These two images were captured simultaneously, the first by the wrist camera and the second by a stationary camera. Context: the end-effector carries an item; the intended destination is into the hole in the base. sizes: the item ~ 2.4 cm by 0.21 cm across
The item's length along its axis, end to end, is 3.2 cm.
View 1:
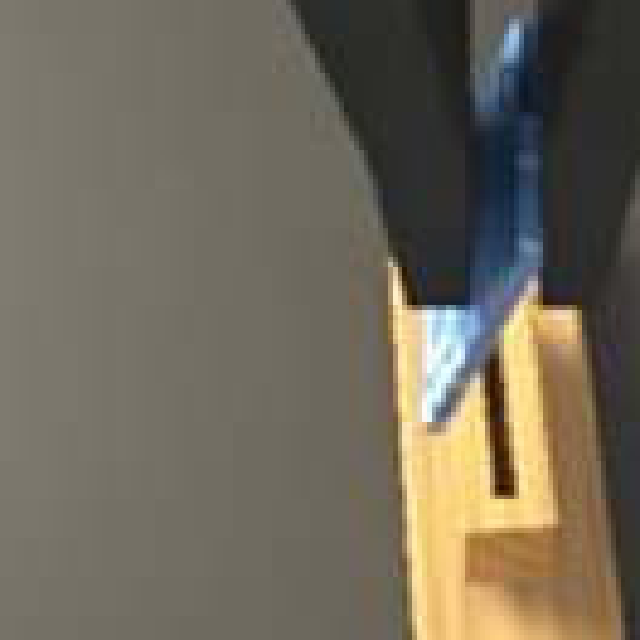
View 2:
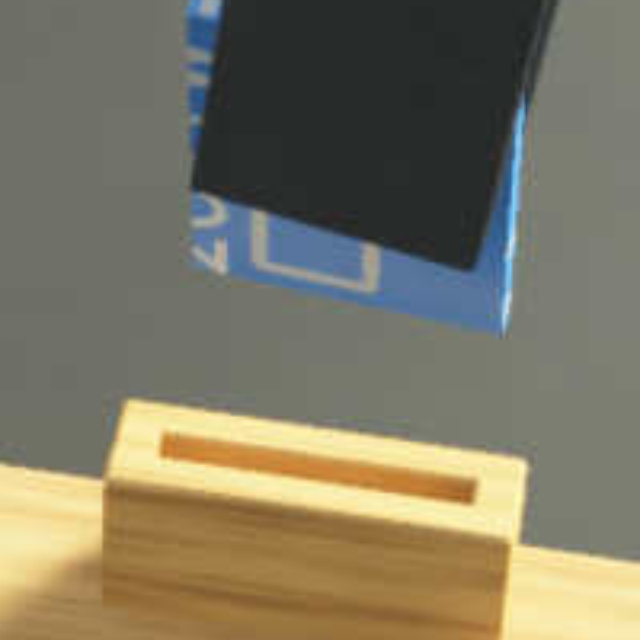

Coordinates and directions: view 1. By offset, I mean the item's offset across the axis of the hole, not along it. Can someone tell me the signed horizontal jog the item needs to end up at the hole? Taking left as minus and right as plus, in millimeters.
+6.0 mm

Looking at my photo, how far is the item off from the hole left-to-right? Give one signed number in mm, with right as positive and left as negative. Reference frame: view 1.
-6.0 mm

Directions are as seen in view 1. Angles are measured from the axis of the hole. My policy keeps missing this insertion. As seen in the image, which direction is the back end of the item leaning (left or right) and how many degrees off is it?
Right, 15 degrees

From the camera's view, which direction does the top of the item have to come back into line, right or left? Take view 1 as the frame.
Left

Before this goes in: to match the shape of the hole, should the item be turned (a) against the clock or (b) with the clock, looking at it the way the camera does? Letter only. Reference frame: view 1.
a

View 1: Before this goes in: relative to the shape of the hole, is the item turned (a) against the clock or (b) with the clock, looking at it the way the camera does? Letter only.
b

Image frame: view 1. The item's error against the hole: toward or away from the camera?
Away

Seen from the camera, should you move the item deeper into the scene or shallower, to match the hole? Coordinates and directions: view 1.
Shallower
